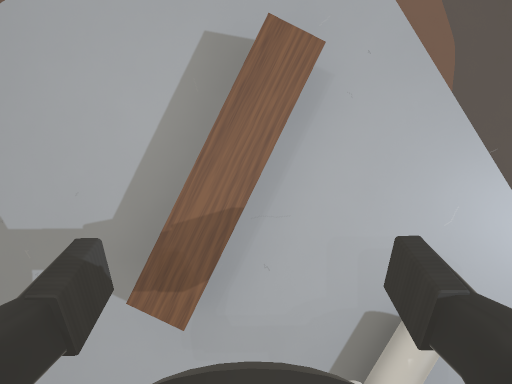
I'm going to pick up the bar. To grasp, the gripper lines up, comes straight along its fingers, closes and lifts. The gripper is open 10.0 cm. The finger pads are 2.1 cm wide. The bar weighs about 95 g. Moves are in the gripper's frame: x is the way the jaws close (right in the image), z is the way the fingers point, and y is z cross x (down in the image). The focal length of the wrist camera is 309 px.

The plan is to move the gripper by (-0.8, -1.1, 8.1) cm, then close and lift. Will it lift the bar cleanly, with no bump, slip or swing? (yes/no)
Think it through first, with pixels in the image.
Open fingertips: (148, 158) and (322, 158)
Their height above the table: 0.7 cm
Way in: clear.
The fingers overlap it by 3.1 cm from their tips.
Width at the pads: 4.9 cm
Once gripped, the pads press on it head-on.
Weight: about 95 g
Center of mass: (228, 173)
The pads can hold that.
Answer: yes

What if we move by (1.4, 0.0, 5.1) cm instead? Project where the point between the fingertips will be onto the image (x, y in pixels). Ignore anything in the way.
(276, 199)

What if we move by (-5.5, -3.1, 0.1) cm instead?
(74, 185)
